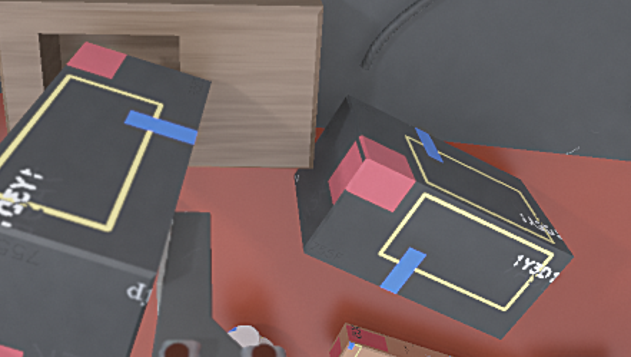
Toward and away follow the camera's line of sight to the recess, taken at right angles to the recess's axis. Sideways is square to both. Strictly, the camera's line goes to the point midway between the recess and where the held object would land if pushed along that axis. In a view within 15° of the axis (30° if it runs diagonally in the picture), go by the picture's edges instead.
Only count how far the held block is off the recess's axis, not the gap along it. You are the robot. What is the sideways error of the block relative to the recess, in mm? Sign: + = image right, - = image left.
+9.0 mm
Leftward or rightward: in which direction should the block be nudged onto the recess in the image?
Leftward
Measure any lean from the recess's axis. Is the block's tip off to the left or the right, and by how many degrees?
The right, 4°
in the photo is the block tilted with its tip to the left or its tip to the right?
right
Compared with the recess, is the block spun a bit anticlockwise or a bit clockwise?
clockwise
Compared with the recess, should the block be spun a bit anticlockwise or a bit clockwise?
anticlockwise
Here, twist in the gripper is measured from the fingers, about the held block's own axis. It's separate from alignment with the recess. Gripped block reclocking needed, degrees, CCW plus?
+16°
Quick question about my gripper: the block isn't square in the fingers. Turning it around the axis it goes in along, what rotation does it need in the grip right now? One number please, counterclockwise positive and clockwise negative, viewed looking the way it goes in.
16°
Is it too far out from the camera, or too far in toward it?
Too far out from the camera, 1.3 mm.
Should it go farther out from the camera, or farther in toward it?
Farther in toward the camera, 1.3 mm.
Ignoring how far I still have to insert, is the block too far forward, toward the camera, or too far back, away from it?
It's too far back.
